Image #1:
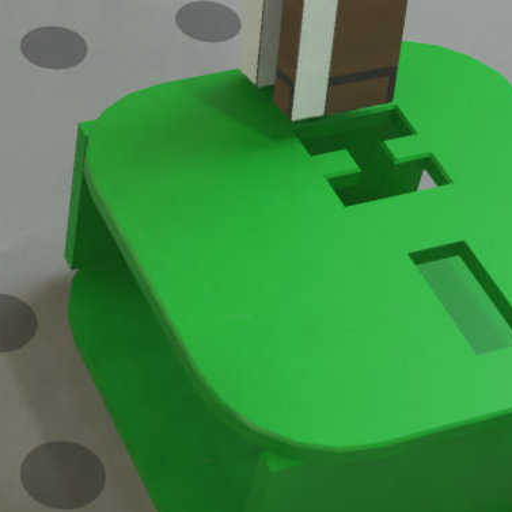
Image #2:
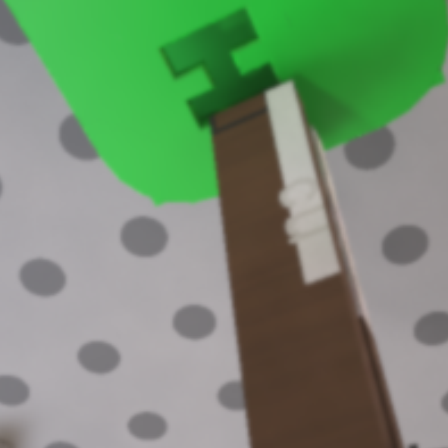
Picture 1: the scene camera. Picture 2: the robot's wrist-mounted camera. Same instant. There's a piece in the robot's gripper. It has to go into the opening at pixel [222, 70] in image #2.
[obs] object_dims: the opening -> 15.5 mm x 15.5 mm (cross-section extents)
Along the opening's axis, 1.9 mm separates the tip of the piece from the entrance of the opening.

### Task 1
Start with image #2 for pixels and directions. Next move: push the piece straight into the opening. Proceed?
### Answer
Not yet. Swing the piece's rear end 3° to the left and 13° toward the viewer, pivoting on its tip. Shift the piece 7 mm to the left and 11 mm toward the viewer. Then guide it straight in.
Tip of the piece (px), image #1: (314, 88)
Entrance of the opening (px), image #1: (370, 154)
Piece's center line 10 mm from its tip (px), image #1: (322, 21)
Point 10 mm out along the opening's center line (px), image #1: (387, 97)
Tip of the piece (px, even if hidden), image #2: (266, 130)
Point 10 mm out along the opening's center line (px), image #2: (223, 92)
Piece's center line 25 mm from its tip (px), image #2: (286, 228)
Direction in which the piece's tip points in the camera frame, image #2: [-0.09, -0.75, 0.65]
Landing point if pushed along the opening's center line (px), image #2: (266, 126)
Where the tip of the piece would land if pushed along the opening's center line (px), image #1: (312, 99)
